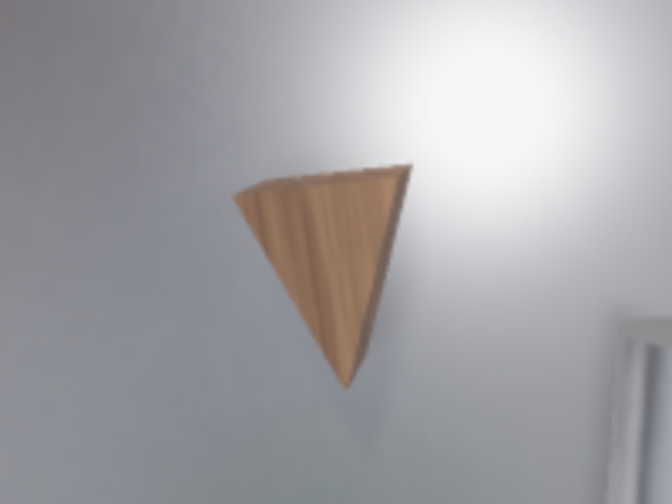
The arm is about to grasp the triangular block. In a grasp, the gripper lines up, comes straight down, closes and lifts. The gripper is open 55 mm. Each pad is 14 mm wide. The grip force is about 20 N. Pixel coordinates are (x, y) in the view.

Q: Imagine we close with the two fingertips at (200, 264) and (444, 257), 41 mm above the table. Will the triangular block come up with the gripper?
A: No.
